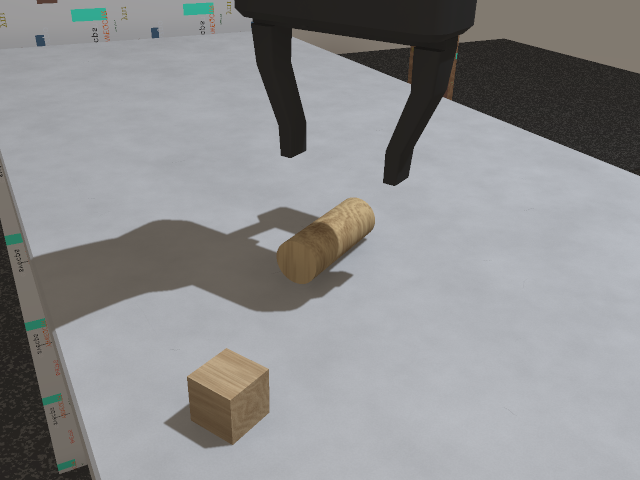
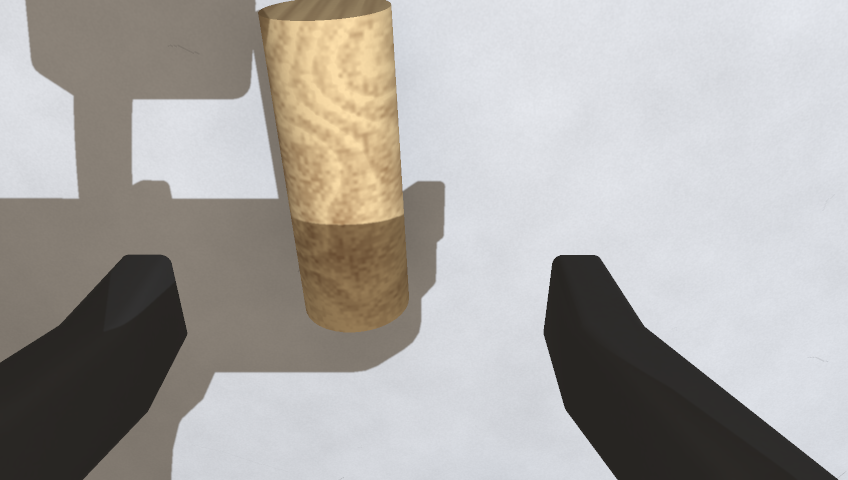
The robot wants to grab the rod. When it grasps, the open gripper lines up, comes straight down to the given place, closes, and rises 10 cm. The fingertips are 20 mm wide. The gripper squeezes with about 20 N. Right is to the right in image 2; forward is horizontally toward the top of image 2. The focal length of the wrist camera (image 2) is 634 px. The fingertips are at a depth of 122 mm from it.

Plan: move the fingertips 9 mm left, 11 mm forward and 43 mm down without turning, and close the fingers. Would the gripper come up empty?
Yes

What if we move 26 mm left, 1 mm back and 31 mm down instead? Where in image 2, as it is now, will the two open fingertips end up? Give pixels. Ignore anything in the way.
[111, 226] and [413, 226]

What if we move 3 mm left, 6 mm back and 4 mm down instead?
[176, 314] and [527, 314]

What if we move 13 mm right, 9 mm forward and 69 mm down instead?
[301, 129] and [553, 130]

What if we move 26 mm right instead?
[316, 297] and [682, 297]

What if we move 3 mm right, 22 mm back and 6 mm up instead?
[207, 405] and [557, 404]

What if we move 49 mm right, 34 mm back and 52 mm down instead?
[427, 290] and [669, 290]

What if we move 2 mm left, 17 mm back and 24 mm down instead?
[219, 297] and [516, 297]
